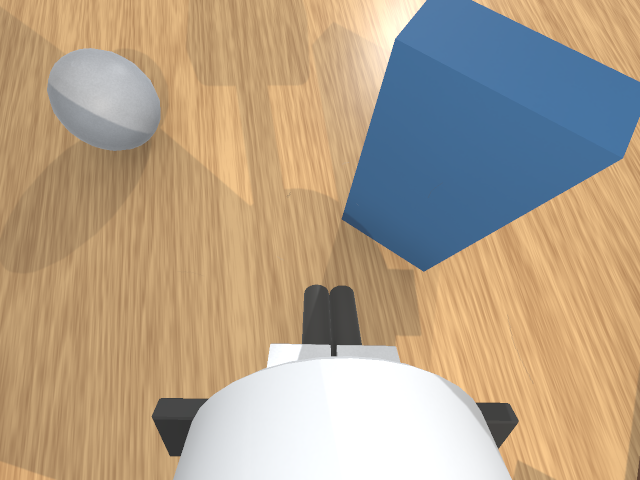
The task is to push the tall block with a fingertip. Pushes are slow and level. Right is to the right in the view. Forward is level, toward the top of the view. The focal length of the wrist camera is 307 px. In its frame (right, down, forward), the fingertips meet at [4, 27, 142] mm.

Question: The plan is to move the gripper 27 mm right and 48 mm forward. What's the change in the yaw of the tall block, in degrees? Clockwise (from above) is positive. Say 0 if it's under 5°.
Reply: 31

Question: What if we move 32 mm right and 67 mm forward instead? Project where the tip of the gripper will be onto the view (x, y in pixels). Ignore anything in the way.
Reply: [387, 171]

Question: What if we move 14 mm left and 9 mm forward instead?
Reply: [299, 278]

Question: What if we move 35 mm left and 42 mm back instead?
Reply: [246, 398]

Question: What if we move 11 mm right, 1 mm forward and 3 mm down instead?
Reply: [350, 297]
